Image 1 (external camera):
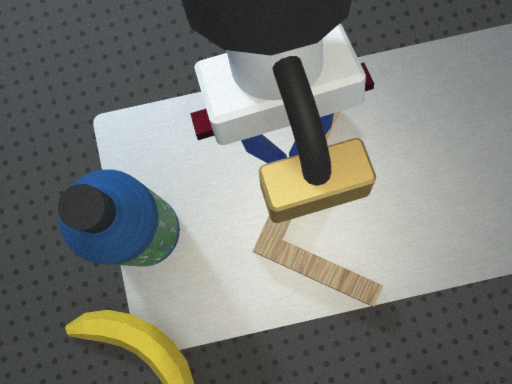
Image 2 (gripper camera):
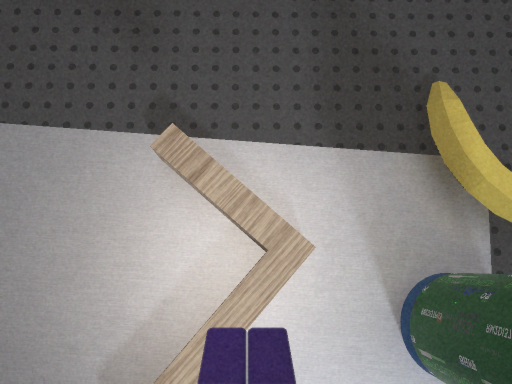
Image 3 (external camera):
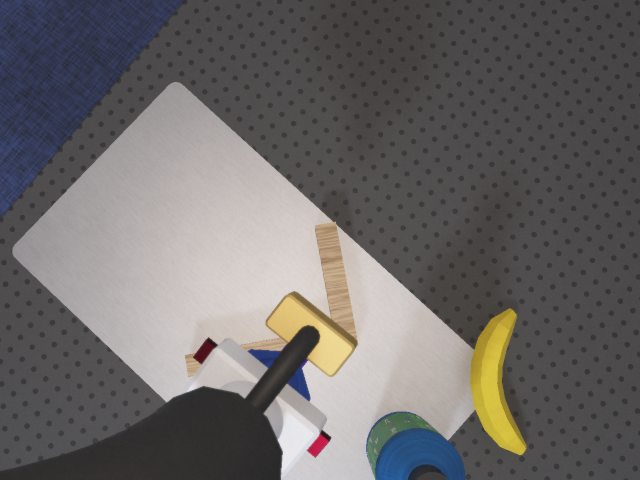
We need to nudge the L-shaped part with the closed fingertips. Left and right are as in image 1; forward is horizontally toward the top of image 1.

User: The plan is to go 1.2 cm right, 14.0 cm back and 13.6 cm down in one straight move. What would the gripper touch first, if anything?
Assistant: Nothing
